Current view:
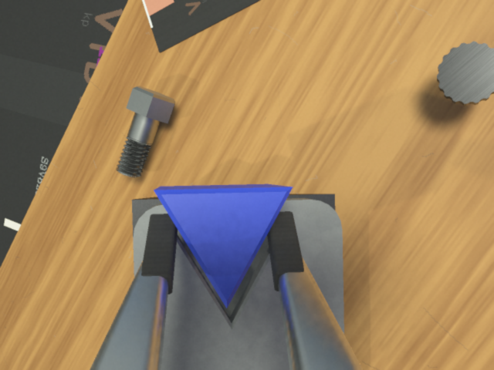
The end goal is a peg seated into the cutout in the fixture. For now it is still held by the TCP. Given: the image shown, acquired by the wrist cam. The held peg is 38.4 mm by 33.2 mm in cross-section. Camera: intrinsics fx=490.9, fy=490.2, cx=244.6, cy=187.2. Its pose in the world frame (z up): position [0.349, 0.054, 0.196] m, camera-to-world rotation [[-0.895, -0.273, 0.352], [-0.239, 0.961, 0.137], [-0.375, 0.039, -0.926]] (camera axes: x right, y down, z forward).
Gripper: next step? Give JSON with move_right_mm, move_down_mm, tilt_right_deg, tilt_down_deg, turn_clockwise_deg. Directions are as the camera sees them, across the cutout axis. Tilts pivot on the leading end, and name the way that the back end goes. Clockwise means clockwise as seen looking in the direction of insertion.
{"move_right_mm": 5.6, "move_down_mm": 14.7, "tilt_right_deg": 0, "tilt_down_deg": 0, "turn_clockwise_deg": 0}
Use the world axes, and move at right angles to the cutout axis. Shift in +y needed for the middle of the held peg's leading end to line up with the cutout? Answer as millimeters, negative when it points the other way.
+12.9
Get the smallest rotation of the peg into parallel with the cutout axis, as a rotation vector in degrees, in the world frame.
[0, 0, 0]
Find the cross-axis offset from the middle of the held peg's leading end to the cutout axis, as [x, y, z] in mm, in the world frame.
[-8.6, 12.9, -2.6]
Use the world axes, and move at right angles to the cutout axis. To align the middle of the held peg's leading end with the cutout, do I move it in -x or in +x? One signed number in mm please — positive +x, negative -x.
-8.6
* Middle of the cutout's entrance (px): (230, 255)
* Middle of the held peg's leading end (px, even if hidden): (215, 215)
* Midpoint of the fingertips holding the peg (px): (222, 221)
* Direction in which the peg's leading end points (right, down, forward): [-0.13, -0.03, 0.99]
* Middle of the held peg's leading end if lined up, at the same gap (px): (230, 256)
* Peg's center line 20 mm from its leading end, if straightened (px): (219, 221)
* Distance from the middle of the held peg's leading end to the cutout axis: 15.7 mm
